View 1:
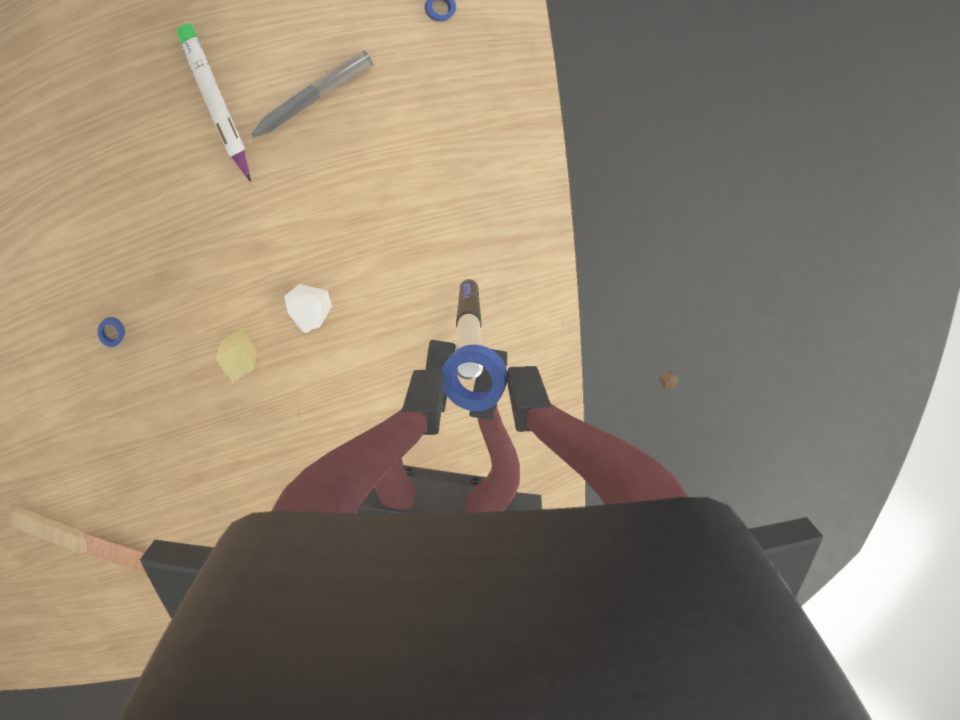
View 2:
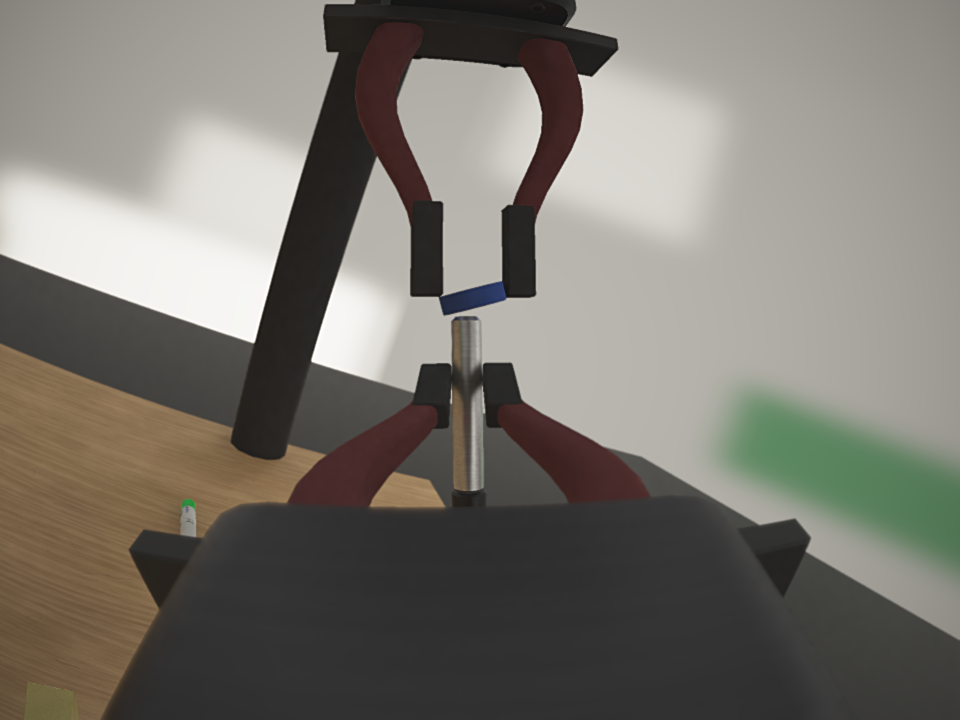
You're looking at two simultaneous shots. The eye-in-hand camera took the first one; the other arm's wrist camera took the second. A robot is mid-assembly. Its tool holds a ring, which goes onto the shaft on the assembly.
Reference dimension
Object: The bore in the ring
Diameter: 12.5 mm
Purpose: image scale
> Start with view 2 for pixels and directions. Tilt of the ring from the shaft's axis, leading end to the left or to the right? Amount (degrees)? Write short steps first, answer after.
Leading end at [475, 307]
10 mm back along its center line: [466, 275]
If it were straight, that would be at [474, 275]
The difference has a component of 7.8 px to the left
At about 3.3 px/mm, that's 7.8 / 3.3 = 2.4 mm
Its rear end leans asin(2.4 / 10) = 14° that way, so its leading end points to the right
Final answer: right, 14 deg

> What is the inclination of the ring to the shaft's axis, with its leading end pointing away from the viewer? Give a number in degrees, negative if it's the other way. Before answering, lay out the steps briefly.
Leading end at [475, 307]
10 mm back along its center line: [466, 275]
If it were straight, that would be at [474, 275]
The difference has a component of 0.4 px toward the viewer
At about 0.47 px/mm, that's 0.4 / 0.47 = 0.9 mm
Its rear end leans asin(0.9 / 10) = 5° that way, so its leading end points away from the viewer
Final answer: 5
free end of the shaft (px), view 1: [468, 367]
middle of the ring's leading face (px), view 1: [476, 374]
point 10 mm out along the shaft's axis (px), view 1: [468, 378]
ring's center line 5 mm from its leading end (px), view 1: [472, 380]
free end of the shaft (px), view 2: [466, 316]
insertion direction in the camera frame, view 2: [0.01, 1.00, 0.03]
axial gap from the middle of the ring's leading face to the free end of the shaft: 2.6 mm
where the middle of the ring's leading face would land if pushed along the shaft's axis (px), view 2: [475, 316]
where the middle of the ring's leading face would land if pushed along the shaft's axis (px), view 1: [476, 371]

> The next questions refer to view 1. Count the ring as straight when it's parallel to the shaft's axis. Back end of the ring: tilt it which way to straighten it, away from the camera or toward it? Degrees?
Toward the camera, 3°

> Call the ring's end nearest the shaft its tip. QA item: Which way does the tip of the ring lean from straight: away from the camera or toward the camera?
The tip leans 3° toward the camera.

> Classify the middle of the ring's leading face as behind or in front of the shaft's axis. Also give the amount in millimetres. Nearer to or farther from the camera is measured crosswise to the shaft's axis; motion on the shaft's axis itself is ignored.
behind, 1.4 mm

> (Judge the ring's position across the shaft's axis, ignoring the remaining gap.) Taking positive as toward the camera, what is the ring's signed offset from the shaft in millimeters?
-1.4 mm
